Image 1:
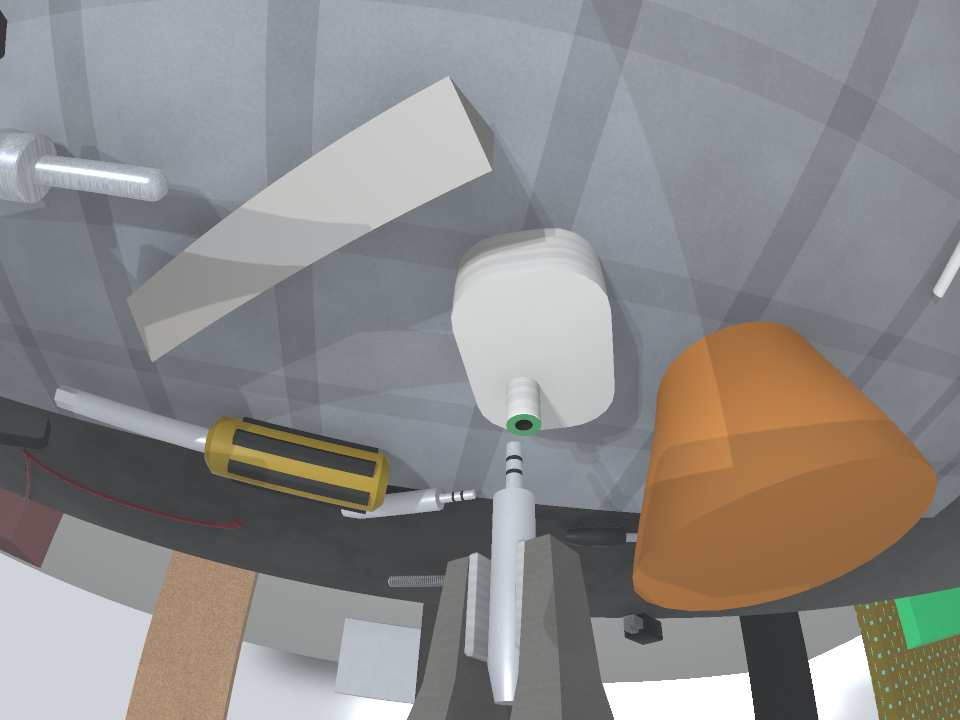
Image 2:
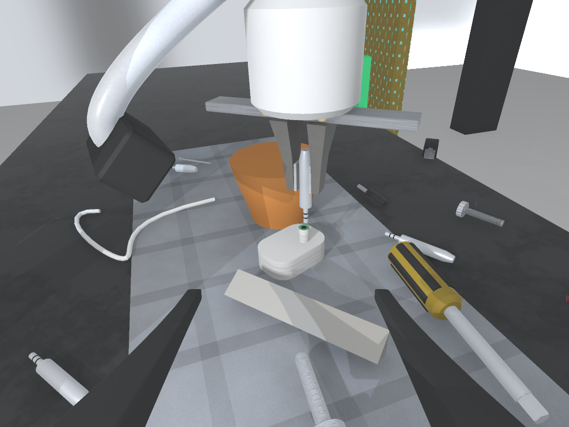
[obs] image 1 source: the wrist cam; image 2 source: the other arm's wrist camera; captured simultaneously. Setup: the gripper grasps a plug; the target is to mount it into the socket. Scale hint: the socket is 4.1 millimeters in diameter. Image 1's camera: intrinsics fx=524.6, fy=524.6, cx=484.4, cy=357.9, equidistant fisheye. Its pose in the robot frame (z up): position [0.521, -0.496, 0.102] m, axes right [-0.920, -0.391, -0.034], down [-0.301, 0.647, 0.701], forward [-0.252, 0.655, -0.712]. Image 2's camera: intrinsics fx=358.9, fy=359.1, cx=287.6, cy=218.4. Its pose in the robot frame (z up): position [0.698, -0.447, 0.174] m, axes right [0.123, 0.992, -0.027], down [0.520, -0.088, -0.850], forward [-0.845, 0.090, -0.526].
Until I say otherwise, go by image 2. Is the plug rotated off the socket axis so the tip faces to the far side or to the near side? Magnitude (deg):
0 degrees

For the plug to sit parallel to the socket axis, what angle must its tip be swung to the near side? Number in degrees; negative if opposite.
0

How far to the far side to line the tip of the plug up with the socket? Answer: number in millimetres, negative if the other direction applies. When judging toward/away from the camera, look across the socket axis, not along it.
1.8

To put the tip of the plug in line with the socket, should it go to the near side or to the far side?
far side
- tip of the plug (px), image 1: (514, 444)
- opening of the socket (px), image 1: (523, 425)
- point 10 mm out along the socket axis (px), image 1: (524, 461)
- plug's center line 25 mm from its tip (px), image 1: (513, 546)
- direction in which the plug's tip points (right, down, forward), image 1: [0.04, -0.70, 0.71]
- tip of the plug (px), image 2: (305, 222)
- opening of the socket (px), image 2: (303, 227)
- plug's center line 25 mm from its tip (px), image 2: (305, 192)
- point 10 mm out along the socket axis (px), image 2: (303, 215)
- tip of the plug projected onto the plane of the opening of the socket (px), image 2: (305, 228)
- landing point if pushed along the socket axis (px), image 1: (514, 425)
